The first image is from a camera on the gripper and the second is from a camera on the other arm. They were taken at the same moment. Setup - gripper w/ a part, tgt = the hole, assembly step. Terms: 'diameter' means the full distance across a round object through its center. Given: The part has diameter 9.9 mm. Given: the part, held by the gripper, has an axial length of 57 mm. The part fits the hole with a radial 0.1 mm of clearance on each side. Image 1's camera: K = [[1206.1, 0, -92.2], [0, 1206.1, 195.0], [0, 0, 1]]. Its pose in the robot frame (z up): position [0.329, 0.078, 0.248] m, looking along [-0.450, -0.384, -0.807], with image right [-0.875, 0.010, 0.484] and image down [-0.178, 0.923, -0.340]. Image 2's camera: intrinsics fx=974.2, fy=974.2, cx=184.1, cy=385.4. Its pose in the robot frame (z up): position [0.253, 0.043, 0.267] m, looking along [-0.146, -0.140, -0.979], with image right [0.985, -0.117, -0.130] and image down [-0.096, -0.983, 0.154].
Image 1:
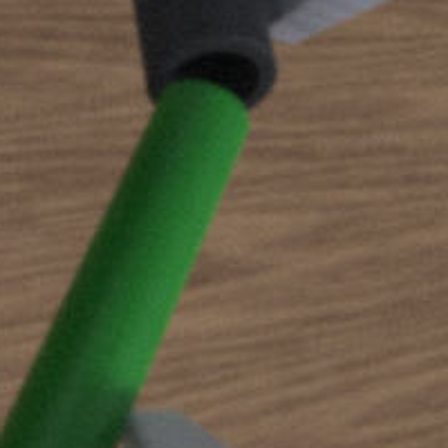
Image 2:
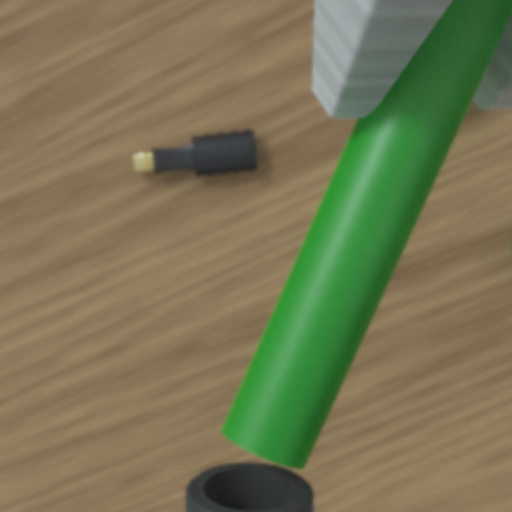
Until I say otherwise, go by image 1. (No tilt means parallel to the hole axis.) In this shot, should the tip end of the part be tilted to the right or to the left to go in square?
It should be tilted to the left.
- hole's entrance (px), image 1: (212, 83)
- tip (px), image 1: (203, 115)
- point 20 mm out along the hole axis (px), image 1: (242, 233)
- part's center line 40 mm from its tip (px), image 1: (63, 427)
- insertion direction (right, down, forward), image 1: [0.00, -0.80, 0.61]
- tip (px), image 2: (263, 448)
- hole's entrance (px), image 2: (249, 488)
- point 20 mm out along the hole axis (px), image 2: (252, 313)
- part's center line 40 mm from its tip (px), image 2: (420, 95)
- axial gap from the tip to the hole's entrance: 0.45 cm
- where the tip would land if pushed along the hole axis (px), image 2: (262, 485)
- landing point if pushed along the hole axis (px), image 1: (197, 84)
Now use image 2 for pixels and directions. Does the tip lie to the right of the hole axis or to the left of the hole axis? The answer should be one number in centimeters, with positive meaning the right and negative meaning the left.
0.14
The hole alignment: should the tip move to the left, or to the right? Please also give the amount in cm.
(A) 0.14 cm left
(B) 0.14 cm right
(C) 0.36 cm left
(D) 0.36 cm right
A
